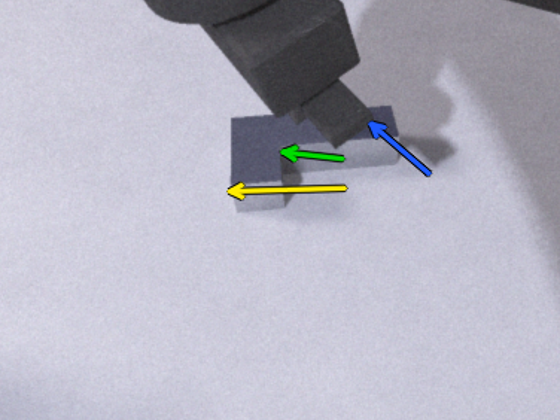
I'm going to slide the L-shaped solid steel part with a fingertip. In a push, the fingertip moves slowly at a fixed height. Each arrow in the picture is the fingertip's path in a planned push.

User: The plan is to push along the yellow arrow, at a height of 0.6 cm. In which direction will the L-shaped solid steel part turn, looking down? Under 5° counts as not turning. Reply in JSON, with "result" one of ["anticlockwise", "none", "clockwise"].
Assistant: {"result": "clockwise"}

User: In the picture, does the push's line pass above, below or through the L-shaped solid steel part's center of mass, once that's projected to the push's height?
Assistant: Below it

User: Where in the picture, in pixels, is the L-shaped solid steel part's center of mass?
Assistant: (303, 149)

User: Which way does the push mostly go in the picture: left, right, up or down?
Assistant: left

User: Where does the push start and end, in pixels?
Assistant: From (344, 188) to (230, 191)
